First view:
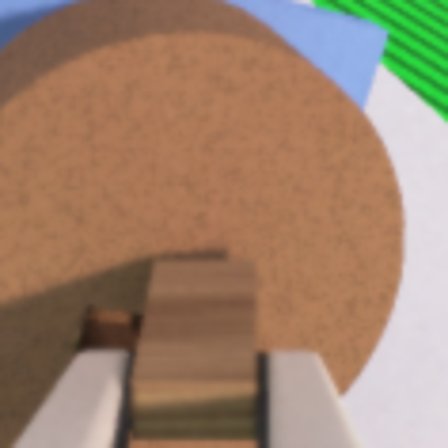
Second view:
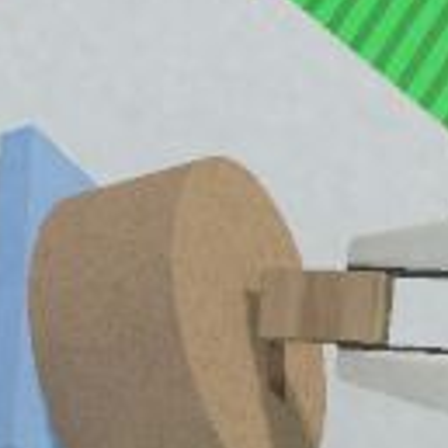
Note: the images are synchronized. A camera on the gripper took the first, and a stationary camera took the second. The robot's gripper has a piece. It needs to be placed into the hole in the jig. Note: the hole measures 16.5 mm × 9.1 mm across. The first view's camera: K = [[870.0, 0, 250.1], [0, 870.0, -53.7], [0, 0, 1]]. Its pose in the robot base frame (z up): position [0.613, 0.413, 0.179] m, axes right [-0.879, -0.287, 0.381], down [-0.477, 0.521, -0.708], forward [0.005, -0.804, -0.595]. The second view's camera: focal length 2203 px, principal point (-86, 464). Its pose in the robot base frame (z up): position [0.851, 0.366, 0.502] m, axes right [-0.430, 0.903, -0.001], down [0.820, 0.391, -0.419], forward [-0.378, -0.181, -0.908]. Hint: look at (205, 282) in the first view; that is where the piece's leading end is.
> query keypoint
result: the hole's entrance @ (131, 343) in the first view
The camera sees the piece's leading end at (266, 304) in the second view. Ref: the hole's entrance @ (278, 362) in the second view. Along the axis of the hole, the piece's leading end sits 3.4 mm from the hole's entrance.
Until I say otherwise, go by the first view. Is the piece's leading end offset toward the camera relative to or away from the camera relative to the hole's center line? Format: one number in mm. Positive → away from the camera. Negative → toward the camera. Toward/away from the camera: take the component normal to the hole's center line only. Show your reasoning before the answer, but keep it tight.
The first view: tip at (205, 282), hole at (131, 343)
The second view: tip at (266, 304), hole at (278, 362)
Let g be the gap along the axis, d the offset away from the first view's camera, and s the offset to the right in the first view
s ≈ 13.8 mm
In the first view it looks -5.3 mm out along the axis: 0.55 g + 0.83 d - 0.07 s = -5.3
In the second view it looks 0.2 mm out along the axis: 0.92 g + 0.39 d - 0.01 s = 0.2
Solving: g = 3.6 mm, d = -7.6 mm
Answer: -7.6
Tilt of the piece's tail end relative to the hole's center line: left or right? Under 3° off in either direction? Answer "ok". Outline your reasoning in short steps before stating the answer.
Tip at (205, 282)
20 mm back along its center line: (198, 366)
If it were straight, that would be at (235, 358)
The difference has a component of 38.6 px left
At about 7.52 px/mm, that's 38.6 / 7.52 = 5.1 mm
Its tail end leans asin(5.1 / 20) = 15° that way, so its tip points right
Answer: Left
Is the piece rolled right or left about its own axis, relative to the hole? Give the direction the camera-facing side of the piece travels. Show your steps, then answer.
Across its tip, its midline runs from (158, 282) to (252, 282)
Matched to the hole, that would run from (160, 269) to (250, 295)
So it's rolled about 18° left
Answer: Left
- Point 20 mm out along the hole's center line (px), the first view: (148, 427)
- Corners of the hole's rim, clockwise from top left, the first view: (88, 309), (187, 323), (171, 375), (72, 363)
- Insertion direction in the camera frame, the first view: [-0.25, -0.15, 0.96]
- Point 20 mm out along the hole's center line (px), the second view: (357, 344)
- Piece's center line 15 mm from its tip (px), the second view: (327, 307)
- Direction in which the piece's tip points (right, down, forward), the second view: [-0.84, -0.08, 0.53]
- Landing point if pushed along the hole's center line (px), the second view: (252, 307)
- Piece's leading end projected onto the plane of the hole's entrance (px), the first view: (201, 271)
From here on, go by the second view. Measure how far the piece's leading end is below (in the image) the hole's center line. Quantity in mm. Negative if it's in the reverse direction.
-13.8
